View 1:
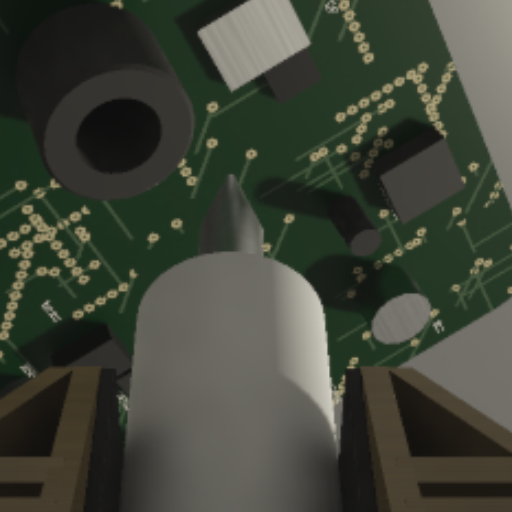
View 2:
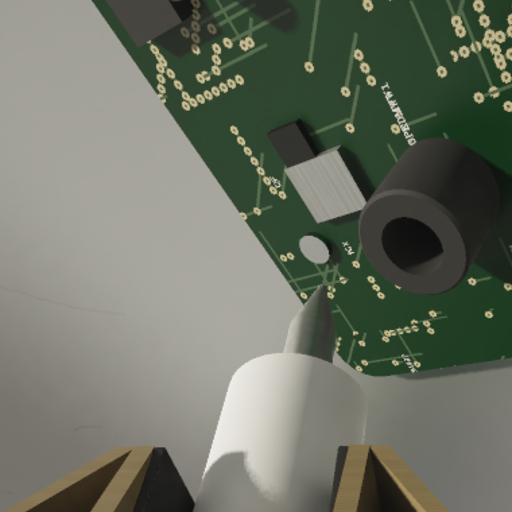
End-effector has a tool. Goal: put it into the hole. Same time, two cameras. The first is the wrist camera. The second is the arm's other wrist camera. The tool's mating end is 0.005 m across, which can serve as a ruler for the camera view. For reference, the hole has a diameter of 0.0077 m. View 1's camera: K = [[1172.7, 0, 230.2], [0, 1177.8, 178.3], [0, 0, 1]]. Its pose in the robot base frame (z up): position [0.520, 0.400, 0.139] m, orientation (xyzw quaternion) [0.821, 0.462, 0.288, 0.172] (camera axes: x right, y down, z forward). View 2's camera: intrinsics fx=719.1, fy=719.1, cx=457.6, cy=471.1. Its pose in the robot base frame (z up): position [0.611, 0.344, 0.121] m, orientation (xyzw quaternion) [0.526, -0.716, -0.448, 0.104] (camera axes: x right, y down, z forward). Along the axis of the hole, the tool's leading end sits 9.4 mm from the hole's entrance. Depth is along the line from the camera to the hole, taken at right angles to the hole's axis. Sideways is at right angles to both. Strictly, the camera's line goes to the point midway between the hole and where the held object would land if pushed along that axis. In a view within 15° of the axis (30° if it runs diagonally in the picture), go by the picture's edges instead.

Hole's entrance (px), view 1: (119, 136)
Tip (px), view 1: (230, 177)
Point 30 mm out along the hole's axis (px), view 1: (225, 368)
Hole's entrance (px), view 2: (412, 247)
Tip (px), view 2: (322, 287)
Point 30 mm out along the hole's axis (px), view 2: (296, 431)
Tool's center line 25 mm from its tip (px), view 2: (287, 461)
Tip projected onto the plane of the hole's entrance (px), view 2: (356, 239)
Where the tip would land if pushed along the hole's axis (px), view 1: (197, 119)
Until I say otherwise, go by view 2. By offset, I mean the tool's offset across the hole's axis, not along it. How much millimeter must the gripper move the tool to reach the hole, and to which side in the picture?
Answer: 5.8 mm to the right
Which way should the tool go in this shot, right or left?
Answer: It should go right.
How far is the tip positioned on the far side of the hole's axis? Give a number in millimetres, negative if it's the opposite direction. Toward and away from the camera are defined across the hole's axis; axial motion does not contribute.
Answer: +4.2
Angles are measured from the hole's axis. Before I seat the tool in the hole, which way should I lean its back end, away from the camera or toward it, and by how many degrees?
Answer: Away from the camera, by 10.3 degrees.
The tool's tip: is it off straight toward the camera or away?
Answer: Away, by 10.3°.
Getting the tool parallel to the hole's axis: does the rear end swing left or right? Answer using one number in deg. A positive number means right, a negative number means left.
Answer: -15.1
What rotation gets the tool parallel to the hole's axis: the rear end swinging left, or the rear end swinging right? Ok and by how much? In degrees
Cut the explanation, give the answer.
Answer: Left, 15.1 degrees
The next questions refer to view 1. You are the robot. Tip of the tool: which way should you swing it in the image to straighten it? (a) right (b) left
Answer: b
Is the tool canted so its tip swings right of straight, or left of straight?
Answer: Right
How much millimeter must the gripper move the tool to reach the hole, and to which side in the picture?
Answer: 6.8 mm to the left
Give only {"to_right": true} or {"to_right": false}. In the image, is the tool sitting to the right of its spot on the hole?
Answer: {"to_right": true}
